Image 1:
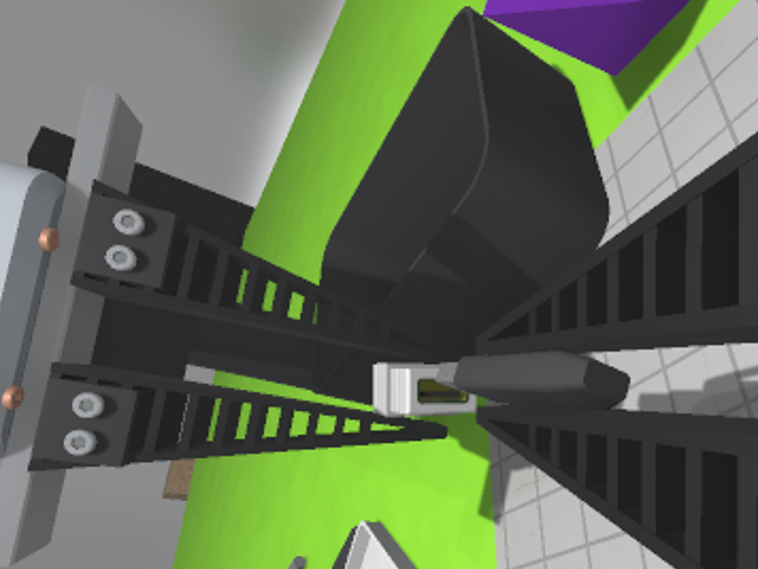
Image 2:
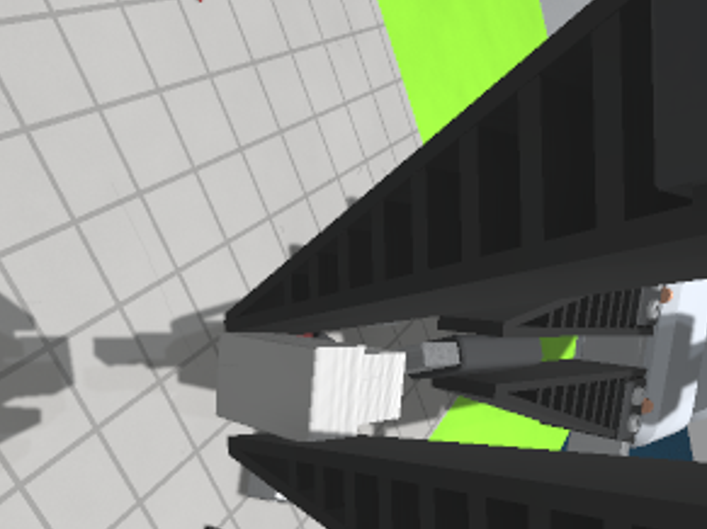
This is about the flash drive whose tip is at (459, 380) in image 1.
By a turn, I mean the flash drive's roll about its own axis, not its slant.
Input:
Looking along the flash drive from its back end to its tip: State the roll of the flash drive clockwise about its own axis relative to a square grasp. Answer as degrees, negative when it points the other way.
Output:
18.1
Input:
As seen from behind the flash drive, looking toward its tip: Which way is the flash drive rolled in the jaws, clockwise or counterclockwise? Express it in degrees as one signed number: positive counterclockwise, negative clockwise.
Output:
-18.1
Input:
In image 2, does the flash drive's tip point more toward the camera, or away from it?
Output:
Toward
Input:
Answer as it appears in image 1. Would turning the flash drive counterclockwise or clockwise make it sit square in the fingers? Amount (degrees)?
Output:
18.1° counterclockwise
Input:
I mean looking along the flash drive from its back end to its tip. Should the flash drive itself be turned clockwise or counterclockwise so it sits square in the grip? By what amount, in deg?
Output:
18.1° counterclockwise
